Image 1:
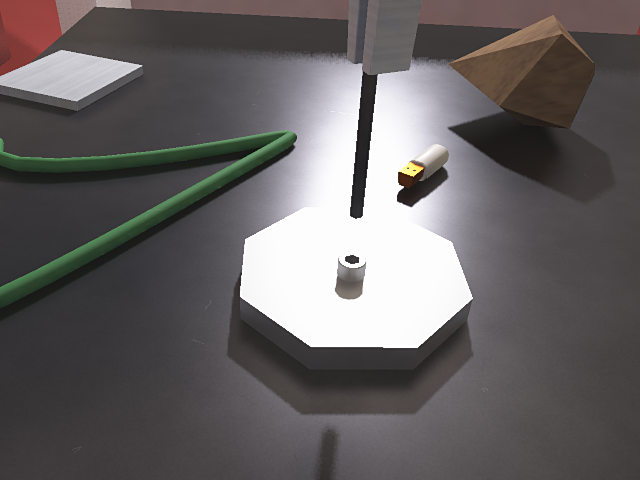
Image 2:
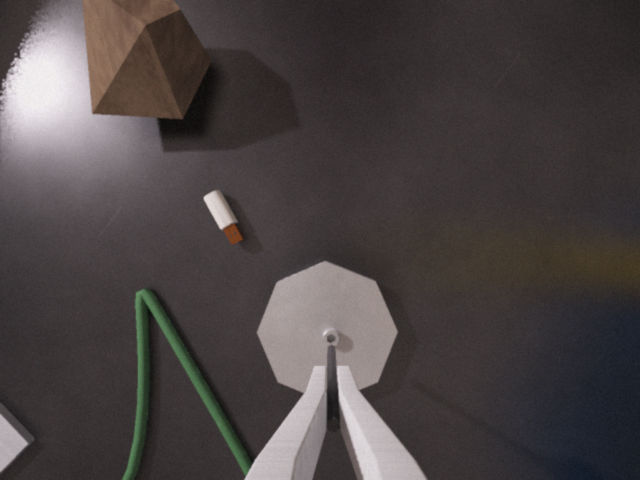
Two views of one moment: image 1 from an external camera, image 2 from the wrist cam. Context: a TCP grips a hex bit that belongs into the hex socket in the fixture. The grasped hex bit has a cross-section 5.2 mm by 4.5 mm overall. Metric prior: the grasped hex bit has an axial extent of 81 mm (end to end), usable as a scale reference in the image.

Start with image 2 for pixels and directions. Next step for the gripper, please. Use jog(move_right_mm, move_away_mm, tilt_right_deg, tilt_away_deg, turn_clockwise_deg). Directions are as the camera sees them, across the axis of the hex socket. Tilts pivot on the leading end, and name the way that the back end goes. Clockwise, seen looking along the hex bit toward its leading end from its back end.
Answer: jog(0.0, -0.3, 0, 0, 0)
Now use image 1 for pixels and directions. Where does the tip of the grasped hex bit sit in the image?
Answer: (356, 215)
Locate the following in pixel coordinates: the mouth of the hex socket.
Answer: (352, 259)
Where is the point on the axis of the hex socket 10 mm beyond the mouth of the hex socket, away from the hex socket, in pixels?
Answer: (354, 236)
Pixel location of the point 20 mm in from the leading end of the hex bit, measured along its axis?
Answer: (361, 163)
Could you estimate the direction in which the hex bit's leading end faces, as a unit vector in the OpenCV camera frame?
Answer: [-0.05, 0.81, 0.58]
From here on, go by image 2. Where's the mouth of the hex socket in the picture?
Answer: (331, 338)
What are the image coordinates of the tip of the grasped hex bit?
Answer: (331, 348)
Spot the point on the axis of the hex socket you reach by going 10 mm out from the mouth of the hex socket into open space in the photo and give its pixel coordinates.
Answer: (331, 343)
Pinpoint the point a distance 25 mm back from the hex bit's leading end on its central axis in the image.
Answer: (331, 364)
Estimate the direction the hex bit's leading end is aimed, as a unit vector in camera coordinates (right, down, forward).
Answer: [0.04, 0.02, 1.00]
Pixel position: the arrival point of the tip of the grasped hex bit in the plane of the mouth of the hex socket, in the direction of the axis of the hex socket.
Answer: (331, 339)
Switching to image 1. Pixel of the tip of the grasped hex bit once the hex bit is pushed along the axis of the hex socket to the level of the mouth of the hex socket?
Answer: (351, 259)
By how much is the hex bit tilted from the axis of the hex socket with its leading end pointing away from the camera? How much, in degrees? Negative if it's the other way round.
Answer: 0
